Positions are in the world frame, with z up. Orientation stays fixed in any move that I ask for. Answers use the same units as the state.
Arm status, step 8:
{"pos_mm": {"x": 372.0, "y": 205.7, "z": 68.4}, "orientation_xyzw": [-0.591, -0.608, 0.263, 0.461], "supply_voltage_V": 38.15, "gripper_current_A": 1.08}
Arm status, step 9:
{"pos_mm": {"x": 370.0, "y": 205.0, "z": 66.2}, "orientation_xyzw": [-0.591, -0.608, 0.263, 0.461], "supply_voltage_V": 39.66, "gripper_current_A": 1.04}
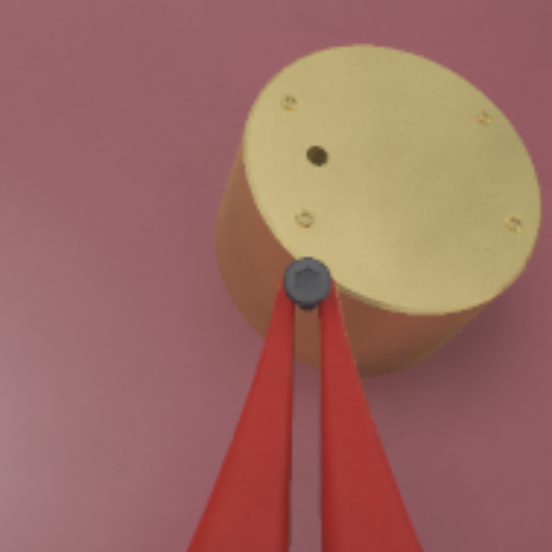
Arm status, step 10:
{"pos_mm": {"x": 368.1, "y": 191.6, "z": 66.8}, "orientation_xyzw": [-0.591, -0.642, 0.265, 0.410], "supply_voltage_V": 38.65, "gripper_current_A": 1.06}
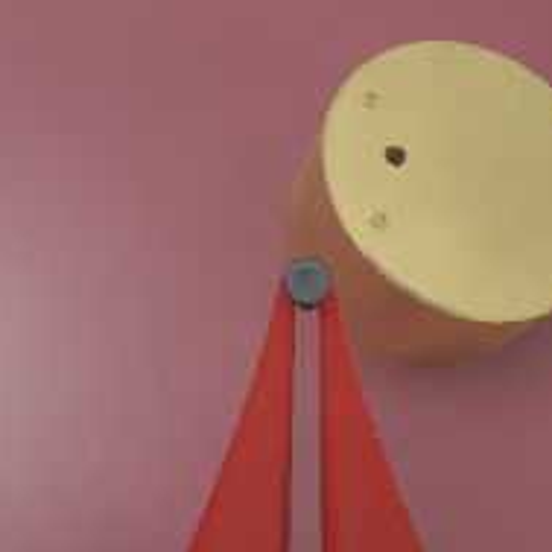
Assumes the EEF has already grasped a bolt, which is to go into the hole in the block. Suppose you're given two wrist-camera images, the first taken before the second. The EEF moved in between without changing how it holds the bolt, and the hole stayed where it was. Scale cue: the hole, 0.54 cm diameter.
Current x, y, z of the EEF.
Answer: {"x": 368.1, "y": 191.6, "z": 66.8}
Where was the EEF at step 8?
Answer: {"x": 372.0, "y": 205.7, "z": 68.4}
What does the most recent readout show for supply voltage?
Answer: 38.65 V
